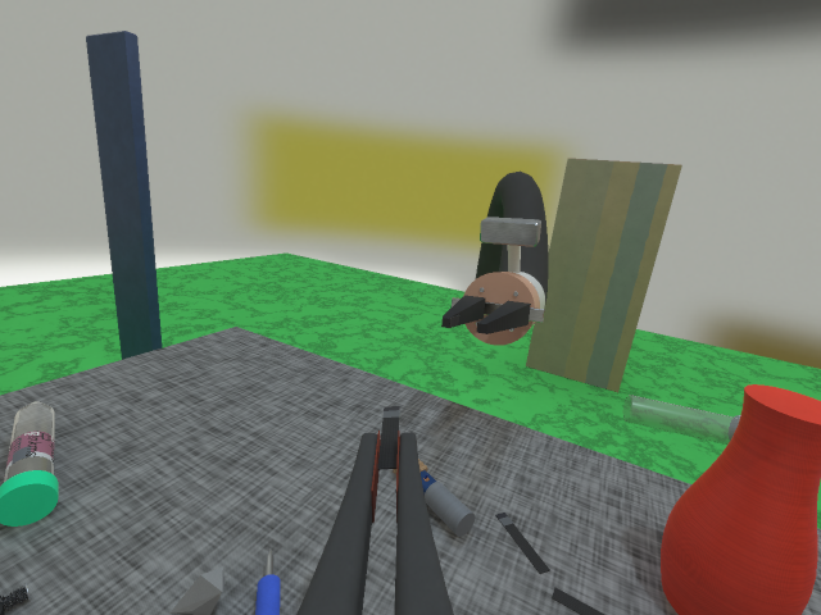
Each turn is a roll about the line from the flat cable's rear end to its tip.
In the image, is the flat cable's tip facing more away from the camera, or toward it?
away
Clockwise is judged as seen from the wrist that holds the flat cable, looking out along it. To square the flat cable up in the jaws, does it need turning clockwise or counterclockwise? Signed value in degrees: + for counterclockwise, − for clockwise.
-4
